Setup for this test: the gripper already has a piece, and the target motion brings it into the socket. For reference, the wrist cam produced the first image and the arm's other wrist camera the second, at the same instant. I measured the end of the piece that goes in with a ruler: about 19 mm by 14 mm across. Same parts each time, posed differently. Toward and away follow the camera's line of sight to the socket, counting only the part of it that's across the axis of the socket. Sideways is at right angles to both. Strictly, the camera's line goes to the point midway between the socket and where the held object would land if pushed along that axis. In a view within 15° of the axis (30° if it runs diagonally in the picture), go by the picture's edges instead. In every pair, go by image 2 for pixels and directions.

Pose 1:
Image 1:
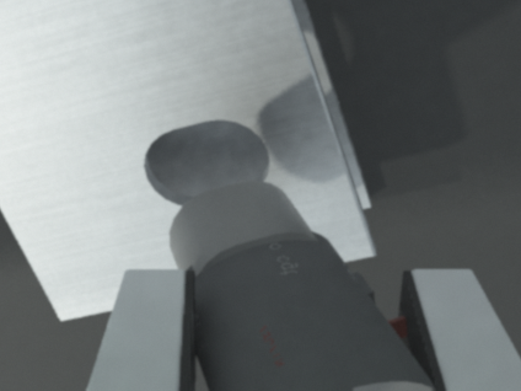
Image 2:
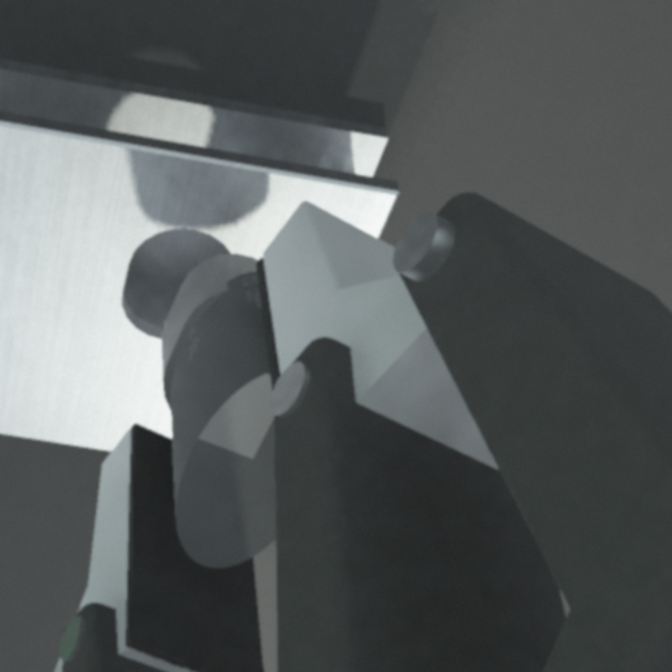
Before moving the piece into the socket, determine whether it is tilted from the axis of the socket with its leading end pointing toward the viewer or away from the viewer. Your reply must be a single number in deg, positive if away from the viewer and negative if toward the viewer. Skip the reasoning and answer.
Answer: 21
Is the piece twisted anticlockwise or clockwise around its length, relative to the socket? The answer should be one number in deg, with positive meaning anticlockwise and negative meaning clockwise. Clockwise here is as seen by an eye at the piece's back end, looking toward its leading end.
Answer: -11

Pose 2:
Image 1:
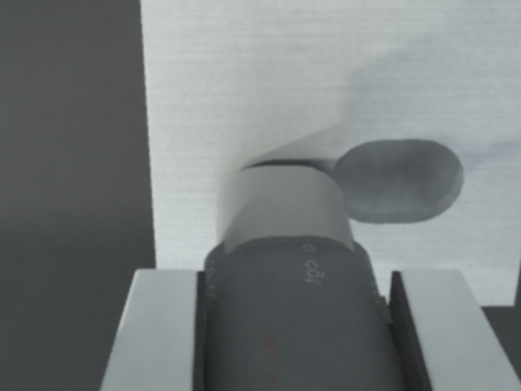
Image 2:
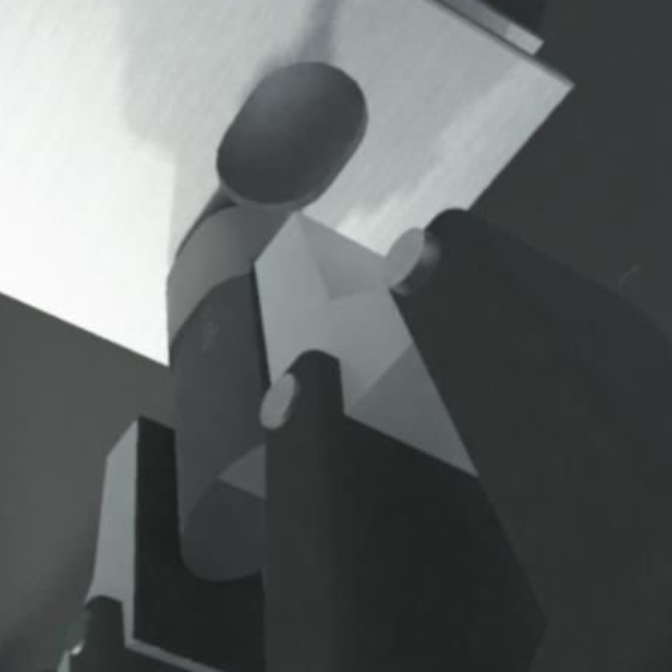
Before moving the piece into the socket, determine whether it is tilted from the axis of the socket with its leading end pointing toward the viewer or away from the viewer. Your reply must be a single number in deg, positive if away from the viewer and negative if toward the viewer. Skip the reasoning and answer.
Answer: 1
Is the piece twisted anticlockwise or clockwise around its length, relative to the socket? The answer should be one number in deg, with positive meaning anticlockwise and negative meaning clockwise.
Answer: -1

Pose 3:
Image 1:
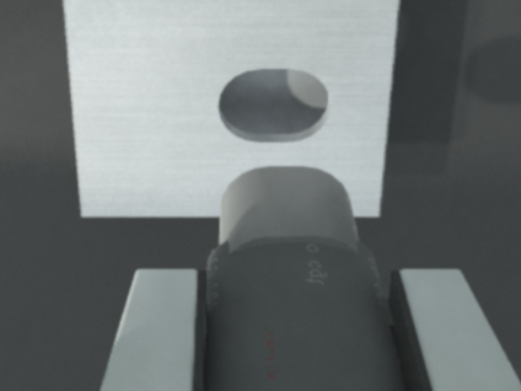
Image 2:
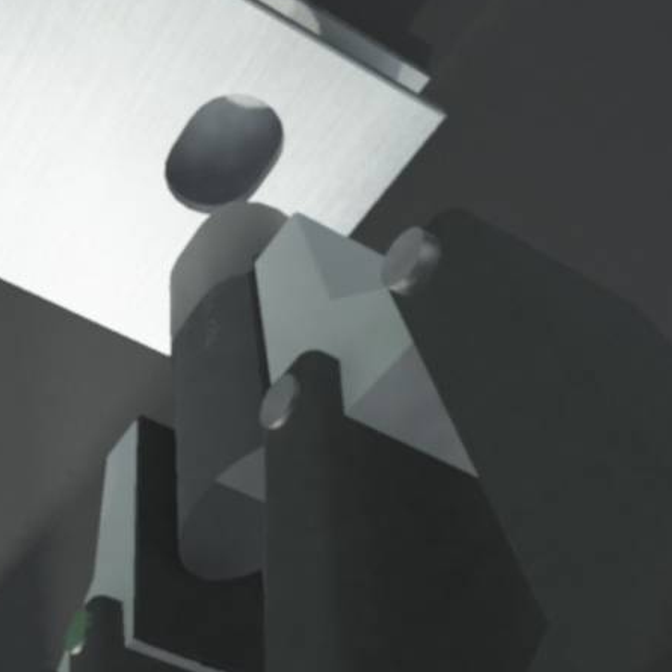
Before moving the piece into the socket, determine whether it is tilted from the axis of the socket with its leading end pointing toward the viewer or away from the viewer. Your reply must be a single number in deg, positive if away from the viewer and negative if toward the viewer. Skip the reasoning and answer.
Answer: 0
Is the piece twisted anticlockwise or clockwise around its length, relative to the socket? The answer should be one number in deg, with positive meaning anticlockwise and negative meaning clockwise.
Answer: 0

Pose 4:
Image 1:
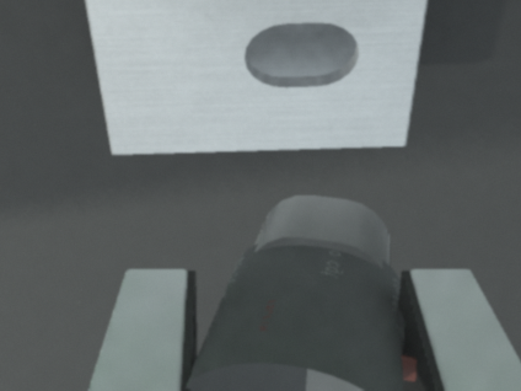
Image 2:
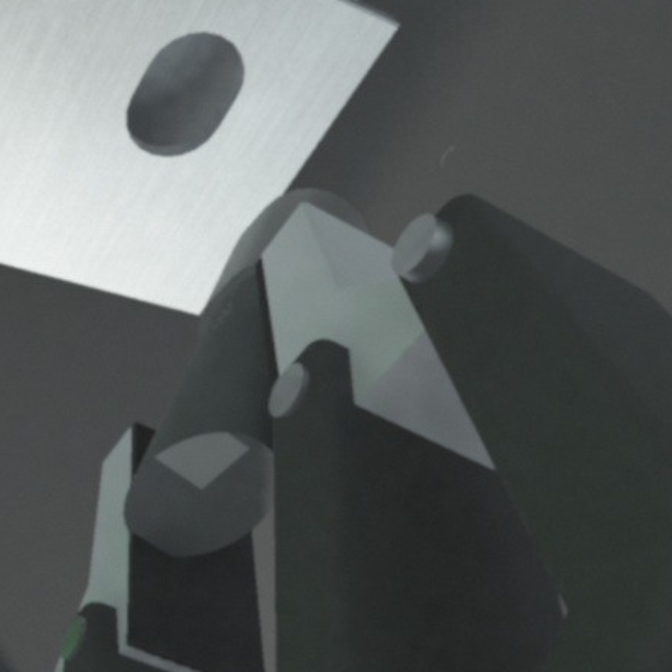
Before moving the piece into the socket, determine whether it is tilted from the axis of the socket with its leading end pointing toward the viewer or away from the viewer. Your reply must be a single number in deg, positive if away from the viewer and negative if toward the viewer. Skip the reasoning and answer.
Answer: 19
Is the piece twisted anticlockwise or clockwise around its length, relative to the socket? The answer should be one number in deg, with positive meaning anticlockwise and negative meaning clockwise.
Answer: -2

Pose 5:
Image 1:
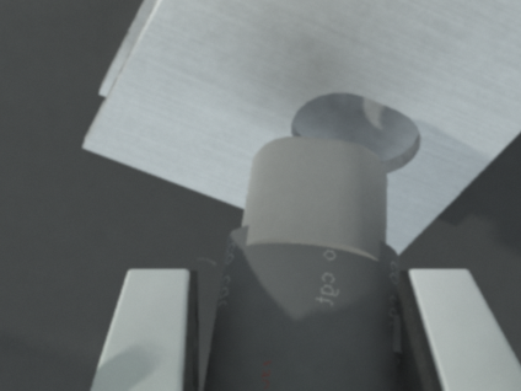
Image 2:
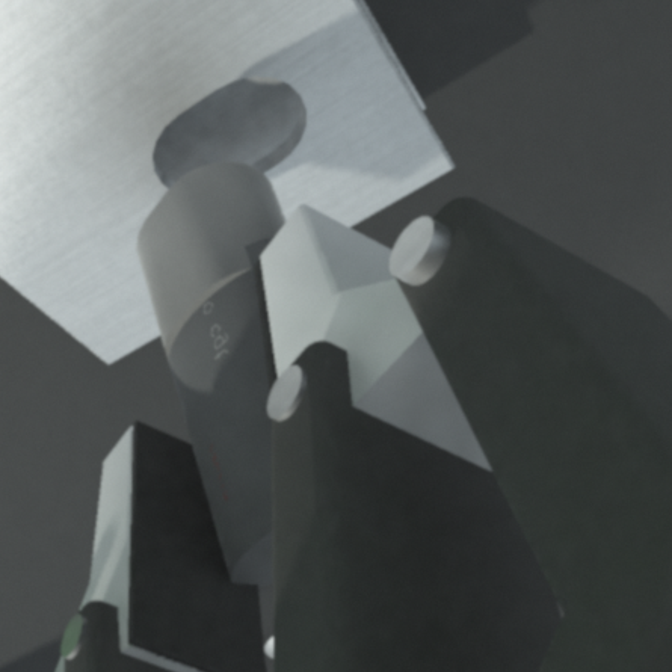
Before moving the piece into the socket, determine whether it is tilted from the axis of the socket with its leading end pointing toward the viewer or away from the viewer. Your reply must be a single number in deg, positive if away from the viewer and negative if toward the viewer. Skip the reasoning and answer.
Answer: -7
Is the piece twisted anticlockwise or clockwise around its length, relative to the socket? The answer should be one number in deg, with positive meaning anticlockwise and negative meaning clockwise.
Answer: 25
